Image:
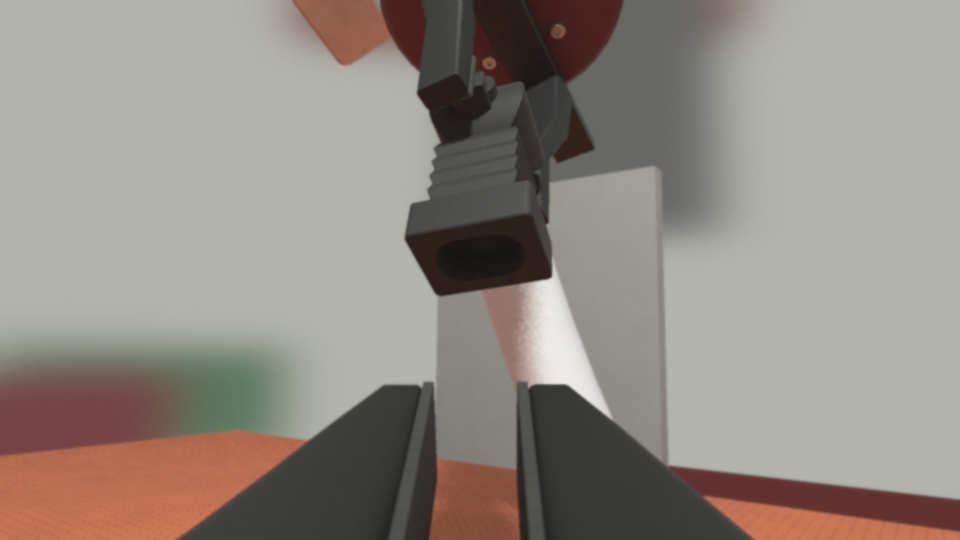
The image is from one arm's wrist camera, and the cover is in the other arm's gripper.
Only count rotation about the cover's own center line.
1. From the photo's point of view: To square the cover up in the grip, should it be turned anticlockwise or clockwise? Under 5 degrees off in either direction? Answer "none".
anticlockwise
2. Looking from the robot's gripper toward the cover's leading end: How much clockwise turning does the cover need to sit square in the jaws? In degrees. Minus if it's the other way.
+11
